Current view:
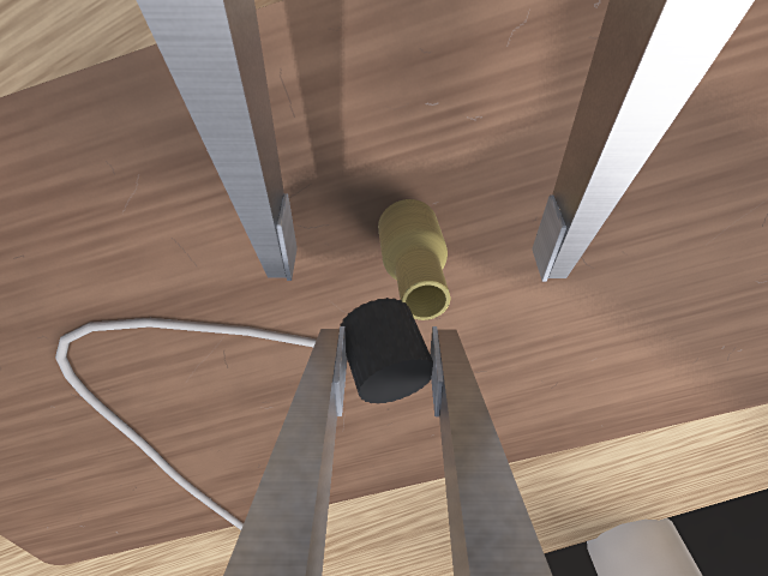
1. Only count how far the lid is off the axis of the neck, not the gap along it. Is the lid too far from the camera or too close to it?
Too close to the camera, by 2 mm.
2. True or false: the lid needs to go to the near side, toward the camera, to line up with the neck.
False
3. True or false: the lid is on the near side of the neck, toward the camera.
True
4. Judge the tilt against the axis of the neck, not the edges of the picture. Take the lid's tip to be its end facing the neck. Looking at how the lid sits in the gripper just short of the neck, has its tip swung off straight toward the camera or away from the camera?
Its tip has swung 16.6° toward the camera.
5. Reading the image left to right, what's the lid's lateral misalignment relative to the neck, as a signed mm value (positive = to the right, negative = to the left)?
-16 mm
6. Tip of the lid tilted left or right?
Left
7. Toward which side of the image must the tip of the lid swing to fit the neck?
Right
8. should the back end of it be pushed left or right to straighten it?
left
